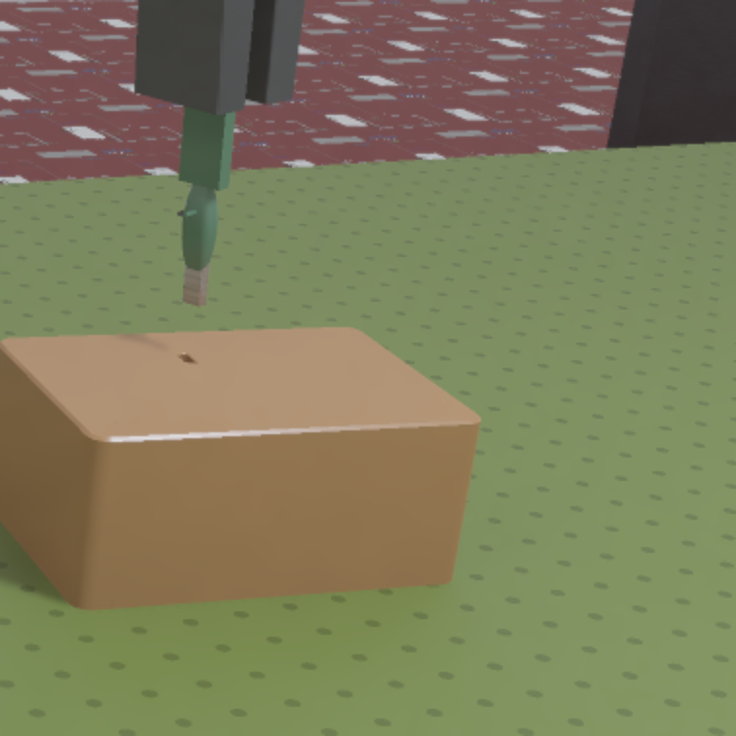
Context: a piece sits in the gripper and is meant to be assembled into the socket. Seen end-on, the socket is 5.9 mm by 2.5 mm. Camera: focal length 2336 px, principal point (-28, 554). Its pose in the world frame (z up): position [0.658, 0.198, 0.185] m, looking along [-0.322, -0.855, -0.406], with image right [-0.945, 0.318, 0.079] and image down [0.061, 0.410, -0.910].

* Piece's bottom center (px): (192, 303)
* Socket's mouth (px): (186, 358)
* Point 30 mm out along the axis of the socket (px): (203, 218)
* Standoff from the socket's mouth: 11.3 mm
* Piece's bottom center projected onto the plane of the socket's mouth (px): (186, 355)

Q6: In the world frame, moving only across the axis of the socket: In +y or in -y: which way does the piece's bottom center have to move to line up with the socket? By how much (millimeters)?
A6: 1.8 mm +y

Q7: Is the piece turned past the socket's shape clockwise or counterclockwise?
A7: counterclockwise

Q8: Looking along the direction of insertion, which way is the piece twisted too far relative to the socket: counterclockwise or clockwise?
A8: counterclockwise

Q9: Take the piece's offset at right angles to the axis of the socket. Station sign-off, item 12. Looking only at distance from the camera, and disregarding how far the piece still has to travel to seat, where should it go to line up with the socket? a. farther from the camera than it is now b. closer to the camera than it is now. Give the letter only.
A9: b

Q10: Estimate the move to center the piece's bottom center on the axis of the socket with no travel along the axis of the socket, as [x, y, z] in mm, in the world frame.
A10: [0.7, 1.8, 0.0]

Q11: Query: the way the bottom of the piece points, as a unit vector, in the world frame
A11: [-0.04, 0.00, -1.00]

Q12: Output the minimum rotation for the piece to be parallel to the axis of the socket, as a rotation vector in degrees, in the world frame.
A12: [0, -2, 0]
